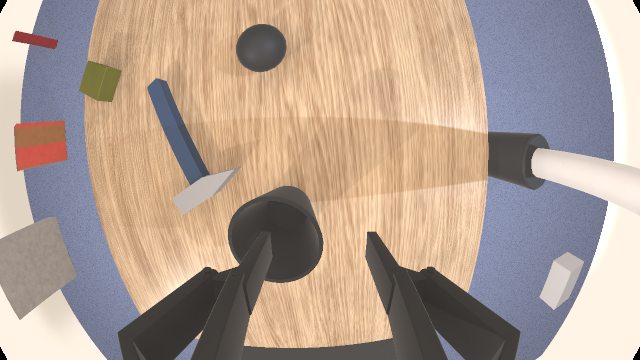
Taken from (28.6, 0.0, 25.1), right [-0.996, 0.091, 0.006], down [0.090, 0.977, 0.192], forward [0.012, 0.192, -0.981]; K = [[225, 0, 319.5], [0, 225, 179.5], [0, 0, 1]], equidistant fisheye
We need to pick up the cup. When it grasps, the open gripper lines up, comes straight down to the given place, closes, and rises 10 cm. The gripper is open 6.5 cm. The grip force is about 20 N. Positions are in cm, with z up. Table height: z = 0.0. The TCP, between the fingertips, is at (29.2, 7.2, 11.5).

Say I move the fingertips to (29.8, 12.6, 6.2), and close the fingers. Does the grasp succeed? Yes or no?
No

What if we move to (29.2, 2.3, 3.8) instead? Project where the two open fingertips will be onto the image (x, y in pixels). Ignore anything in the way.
(280, 161) and (348, 161)

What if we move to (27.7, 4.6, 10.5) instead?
(290, 203) and (384, 202)
